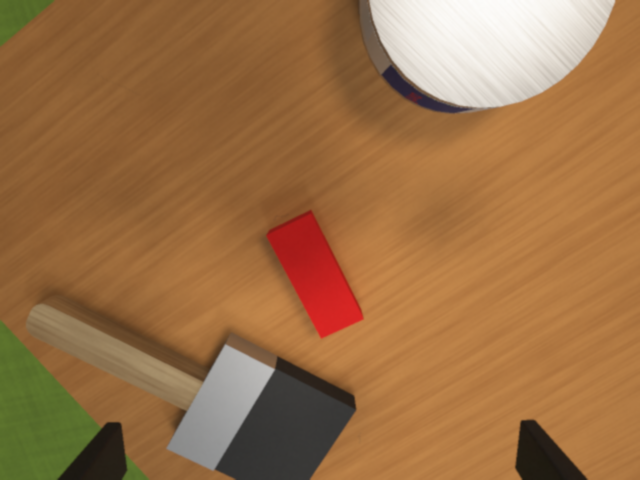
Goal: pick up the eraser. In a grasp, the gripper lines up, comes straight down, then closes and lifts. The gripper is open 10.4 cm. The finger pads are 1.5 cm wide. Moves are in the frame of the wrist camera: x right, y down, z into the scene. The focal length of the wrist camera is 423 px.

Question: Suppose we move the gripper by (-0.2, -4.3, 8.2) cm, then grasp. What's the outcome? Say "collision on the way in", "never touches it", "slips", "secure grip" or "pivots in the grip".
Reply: secure grip

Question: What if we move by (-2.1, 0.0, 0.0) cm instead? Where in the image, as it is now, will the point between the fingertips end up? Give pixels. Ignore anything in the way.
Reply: (242, 446)

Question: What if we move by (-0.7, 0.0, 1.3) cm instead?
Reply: (296, 424)
